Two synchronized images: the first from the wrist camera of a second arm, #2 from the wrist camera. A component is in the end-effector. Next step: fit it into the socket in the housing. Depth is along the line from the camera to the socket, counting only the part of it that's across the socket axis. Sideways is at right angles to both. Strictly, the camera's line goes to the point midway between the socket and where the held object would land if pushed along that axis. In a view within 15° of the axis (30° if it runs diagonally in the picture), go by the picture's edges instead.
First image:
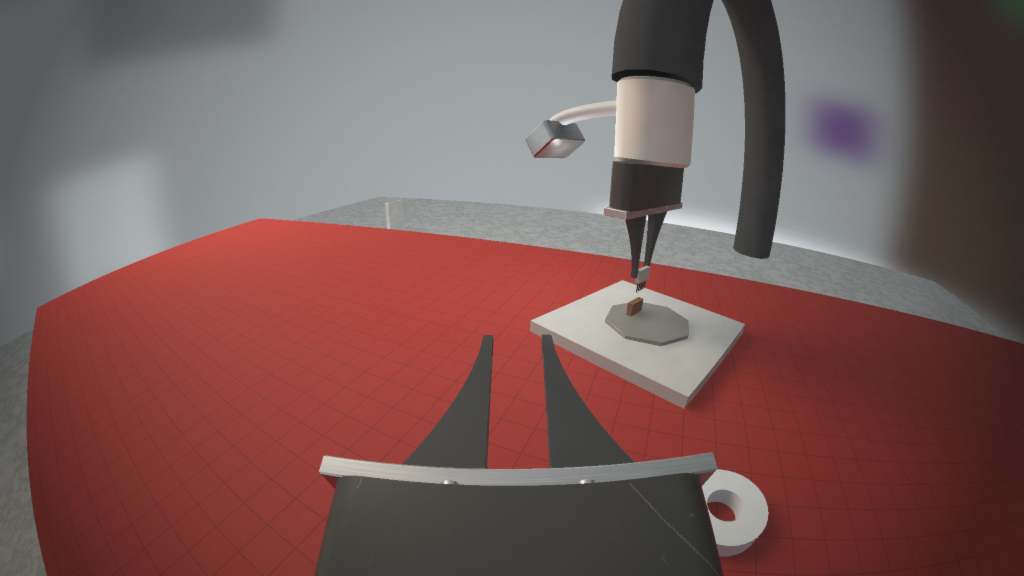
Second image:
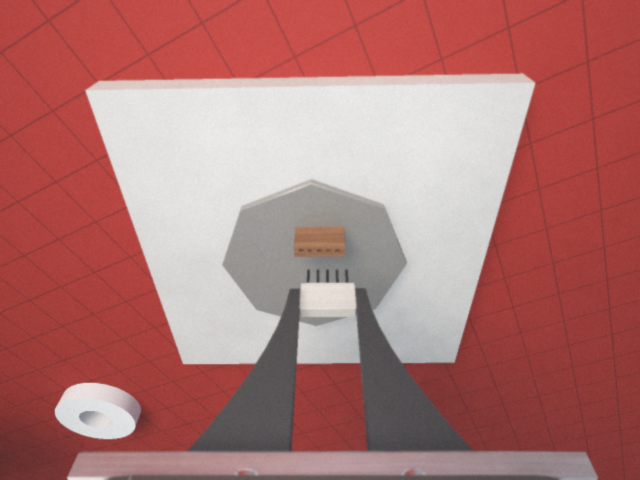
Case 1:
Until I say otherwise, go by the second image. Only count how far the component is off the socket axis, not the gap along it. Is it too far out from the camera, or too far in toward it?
Too far out from the camera, 1.4 mm.
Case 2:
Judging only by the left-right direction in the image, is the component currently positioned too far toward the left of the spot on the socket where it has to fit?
No
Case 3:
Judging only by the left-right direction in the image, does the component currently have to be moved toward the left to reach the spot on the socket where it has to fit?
Yes
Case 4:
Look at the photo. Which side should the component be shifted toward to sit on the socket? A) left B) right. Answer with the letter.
A
